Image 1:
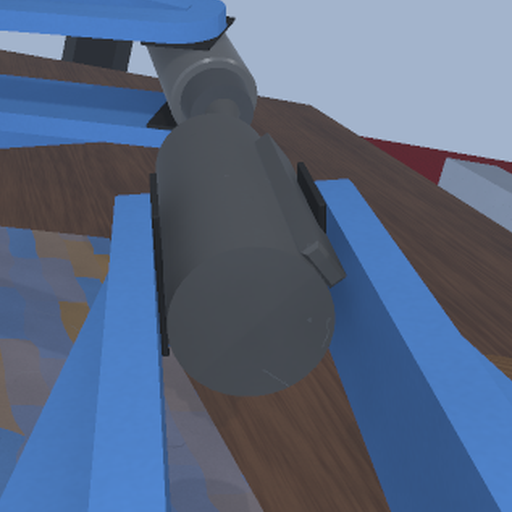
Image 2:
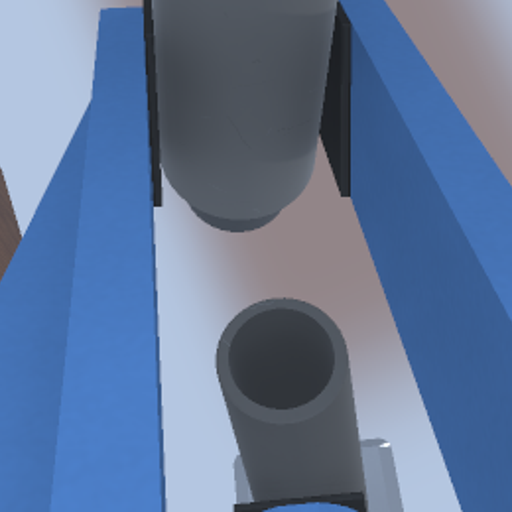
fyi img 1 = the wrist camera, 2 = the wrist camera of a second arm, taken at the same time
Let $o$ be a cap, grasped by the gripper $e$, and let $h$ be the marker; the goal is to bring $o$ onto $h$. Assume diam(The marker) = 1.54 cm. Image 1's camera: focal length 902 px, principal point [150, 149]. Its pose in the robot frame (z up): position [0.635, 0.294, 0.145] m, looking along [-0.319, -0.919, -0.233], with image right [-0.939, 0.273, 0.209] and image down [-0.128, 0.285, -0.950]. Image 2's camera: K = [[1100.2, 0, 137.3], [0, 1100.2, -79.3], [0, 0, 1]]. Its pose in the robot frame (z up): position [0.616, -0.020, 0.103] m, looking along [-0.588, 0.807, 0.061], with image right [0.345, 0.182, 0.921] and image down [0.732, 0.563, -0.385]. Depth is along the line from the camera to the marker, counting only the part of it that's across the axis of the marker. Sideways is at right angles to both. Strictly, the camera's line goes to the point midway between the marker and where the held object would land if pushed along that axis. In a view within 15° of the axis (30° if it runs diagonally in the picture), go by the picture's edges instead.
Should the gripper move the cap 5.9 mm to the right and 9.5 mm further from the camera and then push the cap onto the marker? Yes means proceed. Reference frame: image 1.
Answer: No. Swing the cap's rear end 2.8 degrees to the right and 10.0 degrees further from the camera, pivoting on its leading end. Then make that move, and slide it straight on.
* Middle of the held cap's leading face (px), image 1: [212, 167]
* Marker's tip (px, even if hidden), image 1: [227, 125]
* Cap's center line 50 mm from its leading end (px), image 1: [246, 306]
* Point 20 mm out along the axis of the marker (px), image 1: [249, 170]
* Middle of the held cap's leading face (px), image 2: [281, 357]
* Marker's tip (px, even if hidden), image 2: [234, 204]
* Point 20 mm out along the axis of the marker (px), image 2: [231, 273]
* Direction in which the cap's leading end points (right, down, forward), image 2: [-0.19, -0.75, -0.63]
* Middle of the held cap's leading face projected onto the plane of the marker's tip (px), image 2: [292, 263]
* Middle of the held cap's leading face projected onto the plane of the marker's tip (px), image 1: [183, 100]
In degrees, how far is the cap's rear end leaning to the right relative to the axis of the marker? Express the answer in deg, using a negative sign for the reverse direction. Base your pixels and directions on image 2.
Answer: 9.3
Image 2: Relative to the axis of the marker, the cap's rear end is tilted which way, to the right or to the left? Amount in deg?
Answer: Right, 9.3 degrees
